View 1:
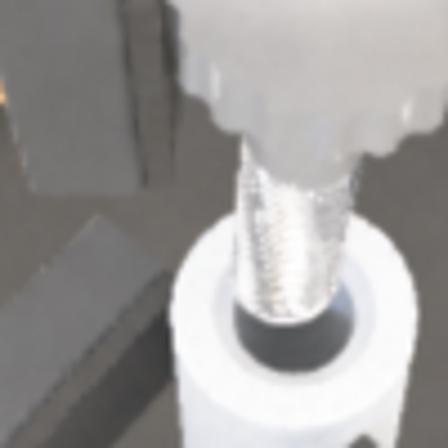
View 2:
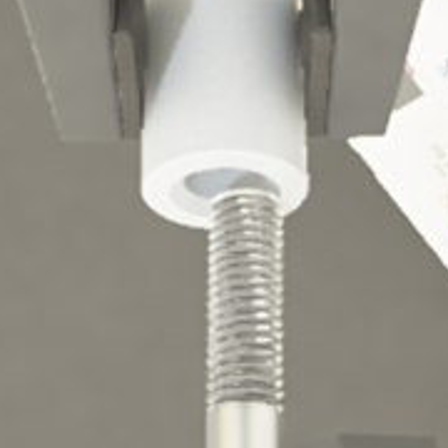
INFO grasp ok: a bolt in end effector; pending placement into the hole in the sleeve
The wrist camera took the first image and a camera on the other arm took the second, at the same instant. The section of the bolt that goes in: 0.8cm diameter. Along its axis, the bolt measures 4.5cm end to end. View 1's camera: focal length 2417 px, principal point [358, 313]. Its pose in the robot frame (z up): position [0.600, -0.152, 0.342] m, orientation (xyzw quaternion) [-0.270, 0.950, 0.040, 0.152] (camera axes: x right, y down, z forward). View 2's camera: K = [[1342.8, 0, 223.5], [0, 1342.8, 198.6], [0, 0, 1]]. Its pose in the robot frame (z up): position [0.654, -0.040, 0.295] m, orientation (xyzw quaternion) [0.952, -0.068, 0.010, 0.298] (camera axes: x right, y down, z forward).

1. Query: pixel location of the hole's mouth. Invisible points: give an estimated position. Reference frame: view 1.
[294, 309]

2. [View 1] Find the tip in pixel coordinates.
[283, 275]

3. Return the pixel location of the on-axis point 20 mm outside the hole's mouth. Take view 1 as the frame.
[299, 202]

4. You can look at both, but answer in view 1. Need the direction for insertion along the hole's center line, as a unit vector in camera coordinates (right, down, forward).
[-0.04, 0.35, 0.94]

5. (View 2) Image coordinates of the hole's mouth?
[225, 193]

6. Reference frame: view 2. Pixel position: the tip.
[246, 202]

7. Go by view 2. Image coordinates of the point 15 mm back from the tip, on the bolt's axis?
[245, 333]

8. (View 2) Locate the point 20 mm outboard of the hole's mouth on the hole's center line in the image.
[227, 369]

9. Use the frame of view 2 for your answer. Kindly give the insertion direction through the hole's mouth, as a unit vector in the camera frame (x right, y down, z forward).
[-0.01, -0.89, 0.46]

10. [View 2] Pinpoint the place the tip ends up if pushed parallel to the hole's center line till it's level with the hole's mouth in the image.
[245, 199]

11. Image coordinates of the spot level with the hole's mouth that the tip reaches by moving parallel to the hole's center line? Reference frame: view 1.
[283, 277]

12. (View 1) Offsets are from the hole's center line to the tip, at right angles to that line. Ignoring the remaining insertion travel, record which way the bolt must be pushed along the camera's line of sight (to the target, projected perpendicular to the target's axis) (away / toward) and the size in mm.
Toward, 2.5 mm

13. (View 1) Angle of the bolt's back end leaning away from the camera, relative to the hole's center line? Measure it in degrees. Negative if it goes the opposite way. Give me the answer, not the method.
1.2

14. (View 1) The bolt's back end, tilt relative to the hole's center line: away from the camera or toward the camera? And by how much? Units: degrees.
1.2° away

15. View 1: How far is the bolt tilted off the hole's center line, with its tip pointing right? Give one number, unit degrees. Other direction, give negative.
-2.6

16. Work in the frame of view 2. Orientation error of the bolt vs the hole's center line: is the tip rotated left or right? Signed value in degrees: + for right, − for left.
1.3
